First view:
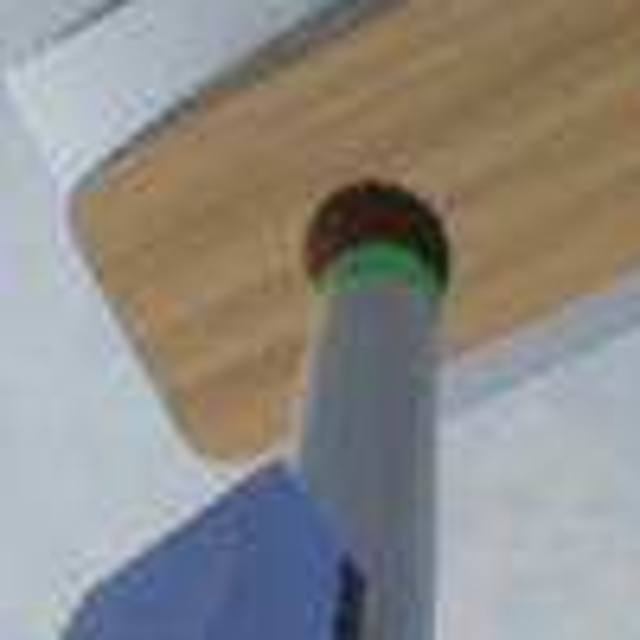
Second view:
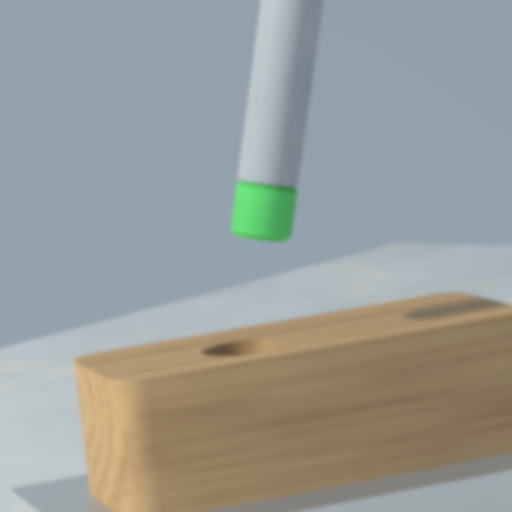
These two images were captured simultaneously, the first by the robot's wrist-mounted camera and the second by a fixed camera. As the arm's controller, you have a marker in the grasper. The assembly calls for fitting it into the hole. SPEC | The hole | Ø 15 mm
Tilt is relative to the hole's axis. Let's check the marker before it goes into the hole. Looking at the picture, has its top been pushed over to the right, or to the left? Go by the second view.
Right
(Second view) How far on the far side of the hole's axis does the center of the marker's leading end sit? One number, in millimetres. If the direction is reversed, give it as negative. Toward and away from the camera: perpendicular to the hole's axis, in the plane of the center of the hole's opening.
1.6
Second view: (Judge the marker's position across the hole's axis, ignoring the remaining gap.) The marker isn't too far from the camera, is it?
Yes, it is.
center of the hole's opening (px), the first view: (377, 254)
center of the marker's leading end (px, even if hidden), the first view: (378, 303)
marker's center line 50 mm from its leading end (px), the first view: (356, 509)
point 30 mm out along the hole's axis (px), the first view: (290, 371)
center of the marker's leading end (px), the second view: (260, 238)
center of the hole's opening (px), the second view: (241, 347)
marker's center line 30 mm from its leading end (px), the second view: (283, 70)
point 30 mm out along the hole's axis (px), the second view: (225, 185)
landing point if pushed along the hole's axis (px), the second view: (270, 343)
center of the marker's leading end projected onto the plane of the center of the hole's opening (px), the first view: (427, 232)
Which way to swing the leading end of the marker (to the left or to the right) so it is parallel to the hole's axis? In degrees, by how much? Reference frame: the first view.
right, 13°
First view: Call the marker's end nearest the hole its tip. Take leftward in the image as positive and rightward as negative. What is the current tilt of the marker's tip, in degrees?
13°
